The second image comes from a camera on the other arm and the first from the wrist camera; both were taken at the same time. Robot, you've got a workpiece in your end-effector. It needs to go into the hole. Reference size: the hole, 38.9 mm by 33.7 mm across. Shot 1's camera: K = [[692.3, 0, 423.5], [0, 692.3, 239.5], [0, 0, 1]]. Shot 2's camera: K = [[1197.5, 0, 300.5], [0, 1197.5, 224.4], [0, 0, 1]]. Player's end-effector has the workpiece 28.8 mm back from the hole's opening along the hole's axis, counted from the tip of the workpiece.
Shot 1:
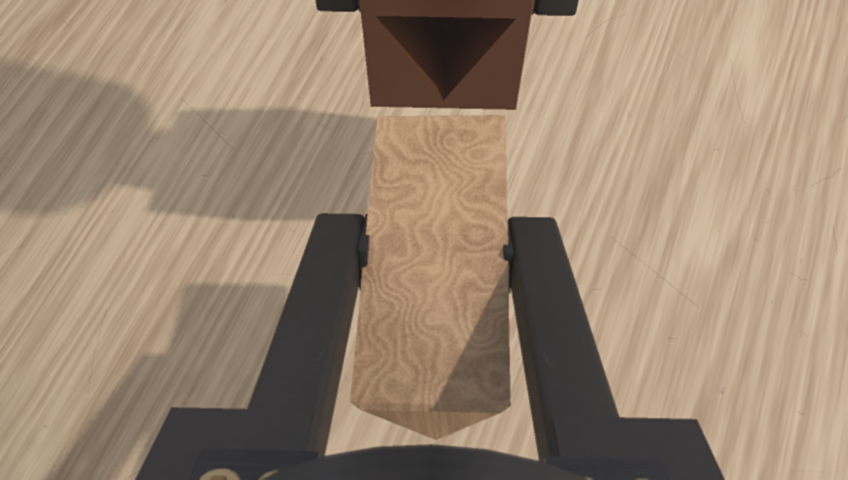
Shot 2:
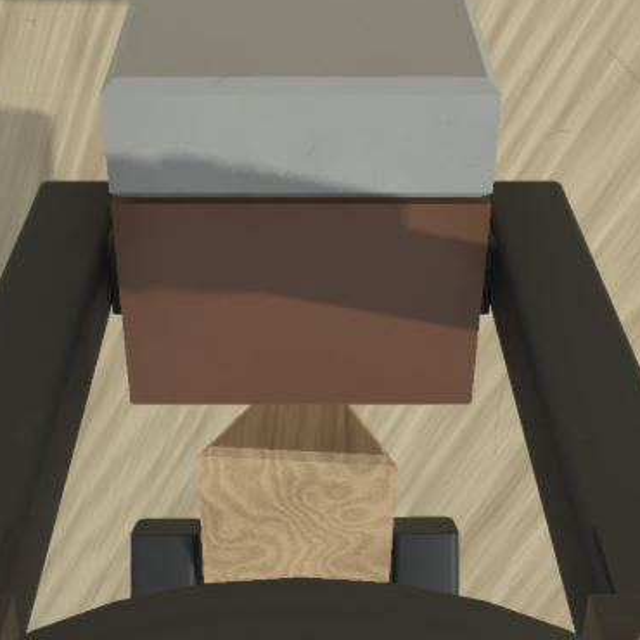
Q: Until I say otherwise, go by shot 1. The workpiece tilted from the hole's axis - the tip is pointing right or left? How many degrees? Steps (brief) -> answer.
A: Tip at (442, 135)
50 mm back along its center line: (436, 303)
If it were straight, that would be at (438, 301)
The difference has a component of 2.2 px left
At about 4.22 px/mm, that's 2.2 / 4.22 = 0.5 mm
Its tail end leans asin(0.5 / 50) = 1° that way, so its tip points right
So: right, 1°

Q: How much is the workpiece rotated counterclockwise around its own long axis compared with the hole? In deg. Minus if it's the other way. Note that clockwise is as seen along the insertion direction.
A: 4

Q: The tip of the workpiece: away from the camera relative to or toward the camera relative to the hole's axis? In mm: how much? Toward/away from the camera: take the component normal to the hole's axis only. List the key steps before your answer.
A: Shot 1: tip at (442, 135), hole at (444, 47)
Shot 2: tip at (300, 415), hole at (300, 294)
Let g be the gap along the axis, d the offset away from shot 1's camera, and s the offset to the right in shot 1
s ≈ 0.0 mm
In shot 1 it looks 23.1 mm out along the axis: 0.69 g + 0.72 d = 23.1
In shot 2 it looks 20.9 mm out along the axis: 0.81 g - 0.58 d = 20.9
Solving: g = 28.9 mm, d = 4.4 mm
So: away, 4.4 mm

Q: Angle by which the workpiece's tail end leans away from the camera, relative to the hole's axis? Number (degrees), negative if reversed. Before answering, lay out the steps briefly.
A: Tip at (442, 135)
50 mm back along its center line: (436, 303)
If it were straight, that would be at (438, 301)
The difference has a component of 2.5 px away from the camera
At about 1.82 px/mm, that's 2.5 / 1.82 = 1.4 mm
Its tail end leans asin(1.4 / 50) = 2° that way, so its tip points toward the camera
So: 2
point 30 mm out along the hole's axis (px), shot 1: (442, 128)
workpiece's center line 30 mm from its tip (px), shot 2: (299, 535)
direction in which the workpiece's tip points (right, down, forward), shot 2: [0.01, -0.83, -0.56]
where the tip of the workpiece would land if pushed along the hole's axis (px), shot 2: (300, 278)
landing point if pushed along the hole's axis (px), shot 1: (444, 58)

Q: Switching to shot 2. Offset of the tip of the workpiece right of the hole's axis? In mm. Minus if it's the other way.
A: 0.0
